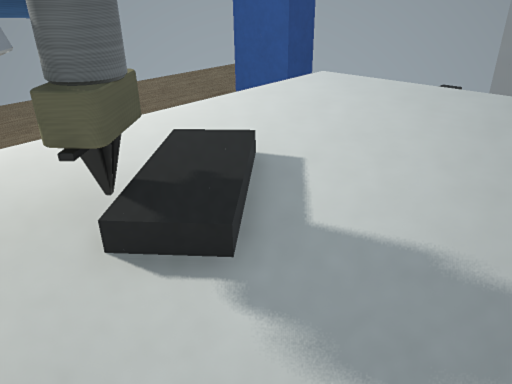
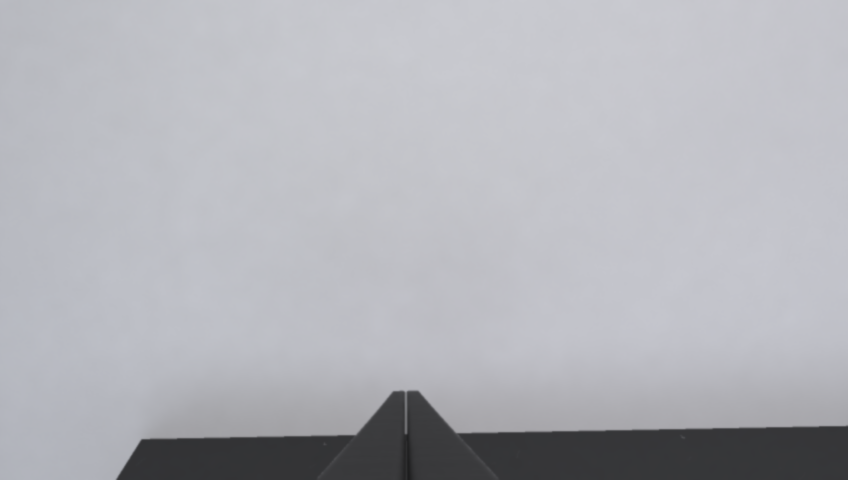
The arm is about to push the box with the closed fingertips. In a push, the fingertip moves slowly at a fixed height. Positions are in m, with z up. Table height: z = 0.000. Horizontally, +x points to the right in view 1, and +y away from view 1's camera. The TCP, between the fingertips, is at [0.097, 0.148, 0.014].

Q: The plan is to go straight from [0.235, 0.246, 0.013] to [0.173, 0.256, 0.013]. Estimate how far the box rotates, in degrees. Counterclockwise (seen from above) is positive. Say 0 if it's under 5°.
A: 20
